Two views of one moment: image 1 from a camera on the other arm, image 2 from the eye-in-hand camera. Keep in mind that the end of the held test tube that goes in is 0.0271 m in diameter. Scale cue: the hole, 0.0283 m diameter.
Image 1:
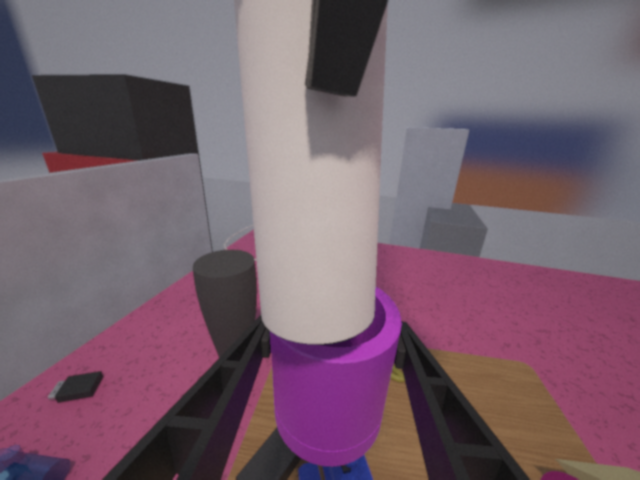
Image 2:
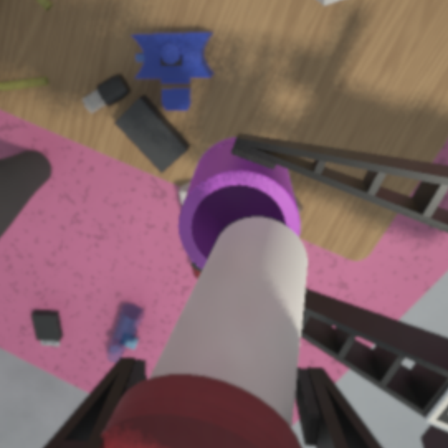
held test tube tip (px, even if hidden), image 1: (318, 311)
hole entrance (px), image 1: (334, 308)
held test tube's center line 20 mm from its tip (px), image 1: (316, 232)
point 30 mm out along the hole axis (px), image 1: (342, 205)
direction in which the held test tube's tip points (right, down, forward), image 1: [0.02, 0.96, 0.28]
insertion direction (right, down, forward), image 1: [-0.03, 0.91, 0.42]
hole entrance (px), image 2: (238, 229)
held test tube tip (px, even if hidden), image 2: (259, 258)
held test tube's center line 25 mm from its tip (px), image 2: (245, 307)
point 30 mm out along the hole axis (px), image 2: (235, 282)
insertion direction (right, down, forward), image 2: [0.10, -0.42, 0.90]
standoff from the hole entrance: 5 mm
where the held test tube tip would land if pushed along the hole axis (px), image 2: (259, 249)
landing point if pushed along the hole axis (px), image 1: (317, 328)
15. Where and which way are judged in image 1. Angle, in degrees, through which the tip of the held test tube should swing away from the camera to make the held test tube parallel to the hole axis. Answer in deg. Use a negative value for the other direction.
8
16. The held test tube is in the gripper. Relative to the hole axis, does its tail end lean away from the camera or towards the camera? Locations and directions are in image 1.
away
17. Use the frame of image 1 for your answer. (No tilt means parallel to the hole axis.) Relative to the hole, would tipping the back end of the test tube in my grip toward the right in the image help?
Yes
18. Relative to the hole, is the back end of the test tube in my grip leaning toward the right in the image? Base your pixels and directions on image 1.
No
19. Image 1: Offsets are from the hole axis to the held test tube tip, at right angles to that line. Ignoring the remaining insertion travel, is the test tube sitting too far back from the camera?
No.
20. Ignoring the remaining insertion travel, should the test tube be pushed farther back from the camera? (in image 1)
Yes.
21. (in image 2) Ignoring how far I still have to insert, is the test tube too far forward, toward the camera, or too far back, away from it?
It's too far back.
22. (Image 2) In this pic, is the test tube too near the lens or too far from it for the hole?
Too far
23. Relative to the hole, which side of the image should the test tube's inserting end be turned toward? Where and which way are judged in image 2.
Left
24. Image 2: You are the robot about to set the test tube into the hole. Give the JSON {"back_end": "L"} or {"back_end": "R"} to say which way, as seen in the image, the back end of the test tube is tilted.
{"back_end": "L"}
